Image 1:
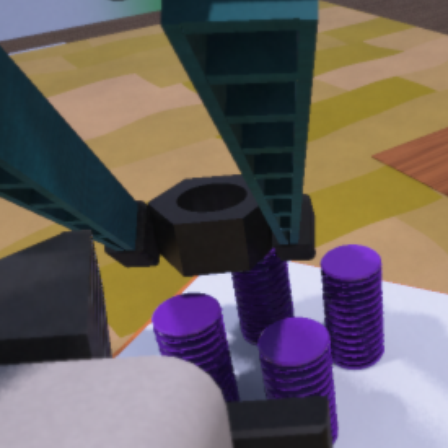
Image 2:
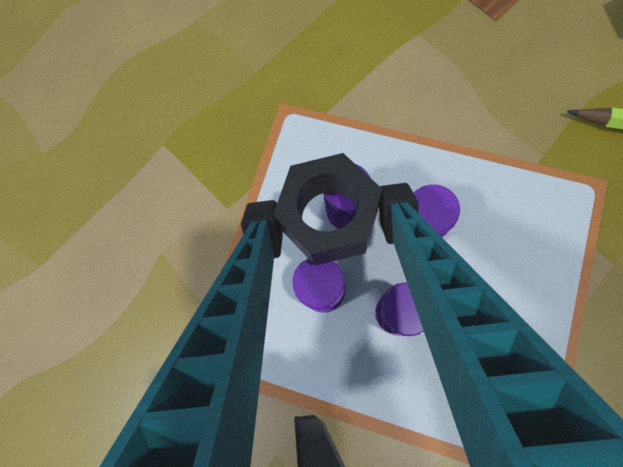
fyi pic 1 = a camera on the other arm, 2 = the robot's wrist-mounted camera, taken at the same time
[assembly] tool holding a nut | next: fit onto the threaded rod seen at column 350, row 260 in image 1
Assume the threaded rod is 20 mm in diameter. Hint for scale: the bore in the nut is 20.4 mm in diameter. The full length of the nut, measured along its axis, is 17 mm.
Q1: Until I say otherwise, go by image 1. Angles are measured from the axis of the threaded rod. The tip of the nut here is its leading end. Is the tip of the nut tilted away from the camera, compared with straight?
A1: No
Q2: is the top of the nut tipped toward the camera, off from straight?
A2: no
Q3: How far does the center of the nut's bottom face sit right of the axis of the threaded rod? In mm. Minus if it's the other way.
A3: -39.2
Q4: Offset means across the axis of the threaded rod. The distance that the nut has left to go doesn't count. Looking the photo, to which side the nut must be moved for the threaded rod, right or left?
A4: Right
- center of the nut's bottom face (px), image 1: (220, 247)
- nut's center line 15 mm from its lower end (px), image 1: (213, 203)
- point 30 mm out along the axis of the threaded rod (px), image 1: (345, 174)
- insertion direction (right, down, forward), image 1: [0.03, 0.83, 0.56]
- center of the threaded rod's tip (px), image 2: (434, 208)
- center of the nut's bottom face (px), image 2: (329, 218)
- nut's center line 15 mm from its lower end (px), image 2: (327, 203)
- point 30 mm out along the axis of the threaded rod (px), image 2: (453, 181)
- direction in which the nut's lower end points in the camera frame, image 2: [0.09, 0.29, 0.95]
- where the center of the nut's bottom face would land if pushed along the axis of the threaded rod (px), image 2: (330, 223)
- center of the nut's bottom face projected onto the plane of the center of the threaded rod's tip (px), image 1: (224, 266)
